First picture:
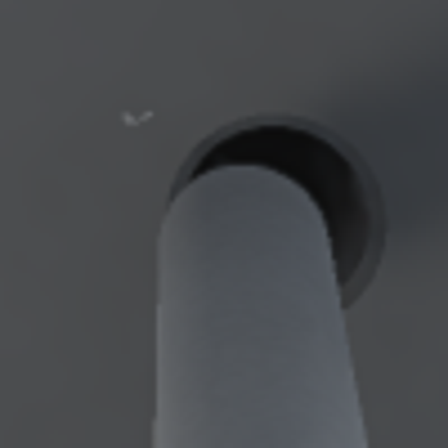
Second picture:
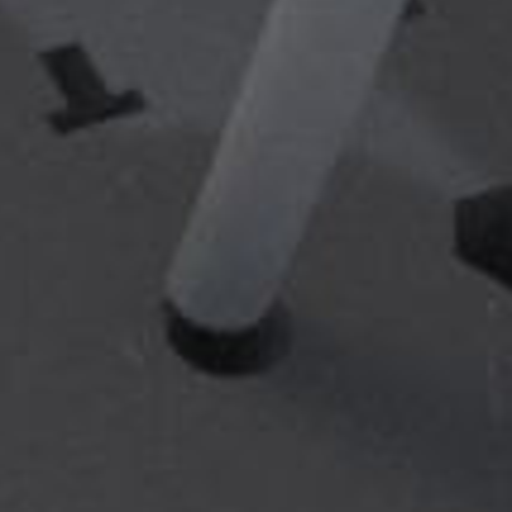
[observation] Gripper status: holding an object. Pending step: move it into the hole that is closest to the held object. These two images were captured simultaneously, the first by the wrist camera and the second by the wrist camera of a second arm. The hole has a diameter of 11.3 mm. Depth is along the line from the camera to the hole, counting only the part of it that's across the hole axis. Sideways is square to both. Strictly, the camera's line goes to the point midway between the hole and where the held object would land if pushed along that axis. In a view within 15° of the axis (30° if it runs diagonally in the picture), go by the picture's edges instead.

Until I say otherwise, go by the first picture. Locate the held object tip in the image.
(244, 250)
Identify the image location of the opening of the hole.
(276, 223)
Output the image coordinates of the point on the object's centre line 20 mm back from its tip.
(253, 359)
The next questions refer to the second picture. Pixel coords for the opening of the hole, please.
(226, 325)
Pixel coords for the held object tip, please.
(219, 289)
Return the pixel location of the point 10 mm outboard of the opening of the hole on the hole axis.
(254, 260)
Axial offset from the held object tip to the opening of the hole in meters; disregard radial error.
0.0036 m
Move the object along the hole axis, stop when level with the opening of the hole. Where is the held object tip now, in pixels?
(209, 313)
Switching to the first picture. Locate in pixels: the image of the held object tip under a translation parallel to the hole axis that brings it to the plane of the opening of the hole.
(241, 231)
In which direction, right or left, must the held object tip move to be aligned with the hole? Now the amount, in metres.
0.0021 m right
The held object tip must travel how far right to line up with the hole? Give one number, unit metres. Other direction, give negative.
0.0021
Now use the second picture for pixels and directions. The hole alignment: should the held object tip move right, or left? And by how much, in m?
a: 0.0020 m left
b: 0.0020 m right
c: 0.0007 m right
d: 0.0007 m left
b
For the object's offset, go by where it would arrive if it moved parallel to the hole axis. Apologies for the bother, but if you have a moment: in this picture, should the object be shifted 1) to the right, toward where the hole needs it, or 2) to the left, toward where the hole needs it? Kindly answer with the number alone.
1
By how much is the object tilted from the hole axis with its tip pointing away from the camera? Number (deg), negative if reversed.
-1
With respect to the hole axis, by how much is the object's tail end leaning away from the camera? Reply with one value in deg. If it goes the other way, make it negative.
1
